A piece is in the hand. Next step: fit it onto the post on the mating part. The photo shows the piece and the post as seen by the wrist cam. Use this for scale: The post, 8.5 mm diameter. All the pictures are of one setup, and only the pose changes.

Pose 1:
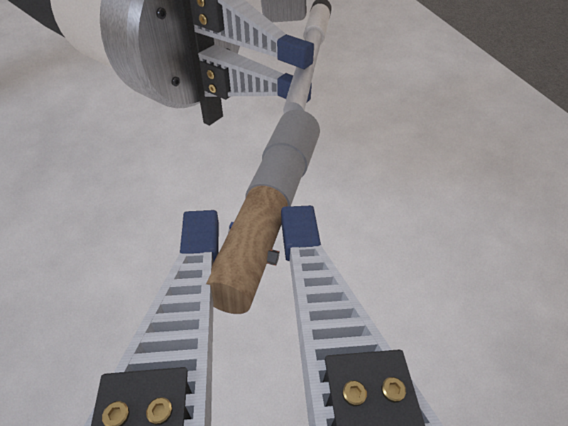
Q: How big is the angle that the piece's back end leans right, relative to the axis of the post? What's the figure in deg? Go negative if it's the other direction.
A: -6

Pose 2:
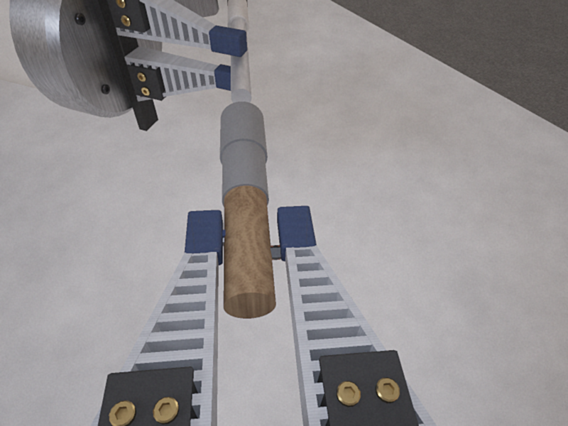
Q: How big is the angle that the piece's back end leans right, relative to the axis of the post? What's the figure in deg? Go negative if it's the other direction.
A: 0

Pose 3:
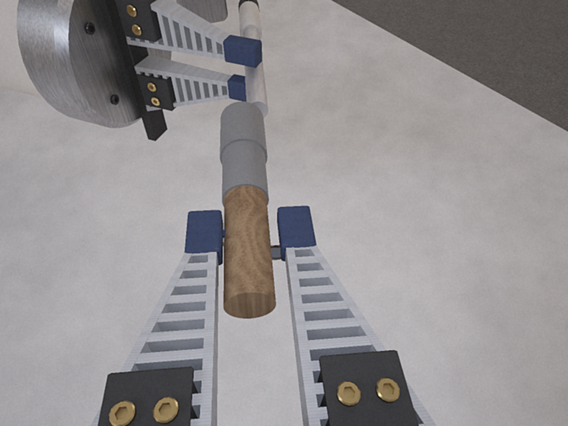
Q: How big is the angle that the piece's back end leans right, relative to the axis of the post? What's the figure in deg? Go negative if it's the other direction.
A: 0

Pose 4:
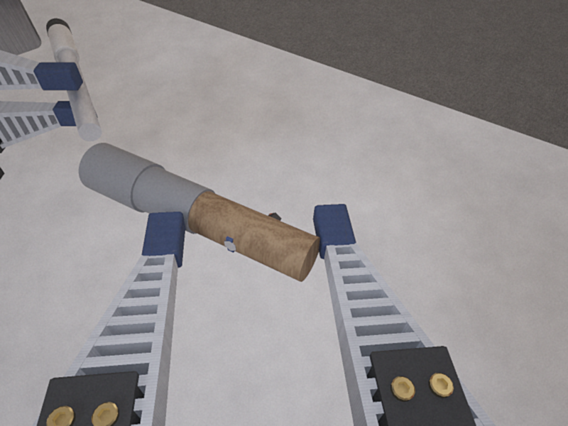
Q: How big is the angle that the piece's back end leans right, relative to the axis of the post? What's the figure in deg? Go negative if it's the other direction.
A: 34

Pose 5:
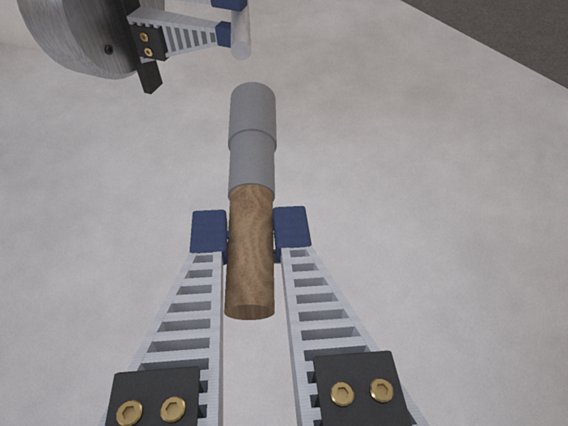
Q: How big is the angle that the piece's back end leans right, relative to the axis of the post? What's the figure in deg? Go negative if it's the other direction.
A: -3

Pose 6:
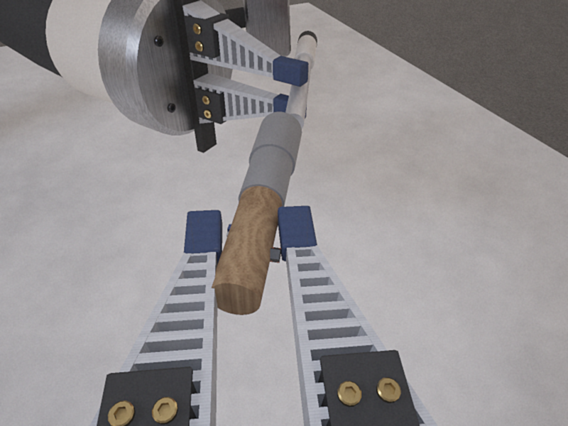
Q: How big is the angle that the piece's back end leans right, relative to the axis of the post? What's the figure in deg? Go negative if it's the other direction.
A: -2

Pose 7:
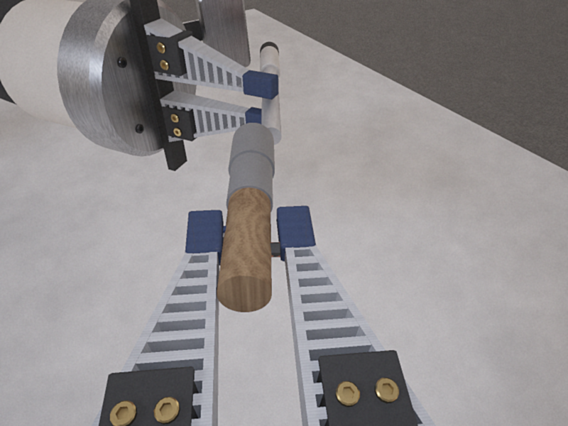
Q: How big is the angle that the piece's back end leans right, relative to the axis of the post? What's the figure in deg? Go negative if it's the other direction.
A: 0

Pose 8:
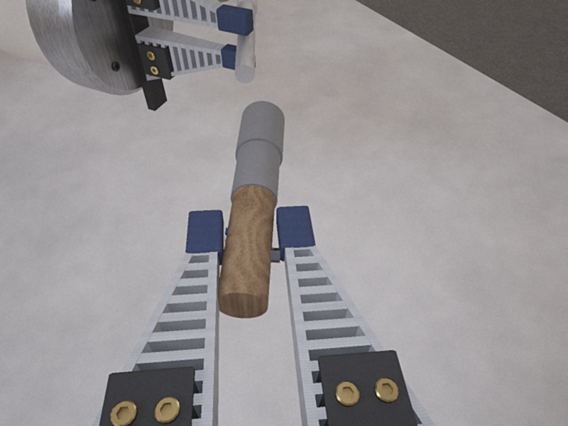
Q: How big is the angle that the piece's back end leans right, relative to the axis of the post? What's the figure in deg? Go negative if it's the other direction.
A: -5
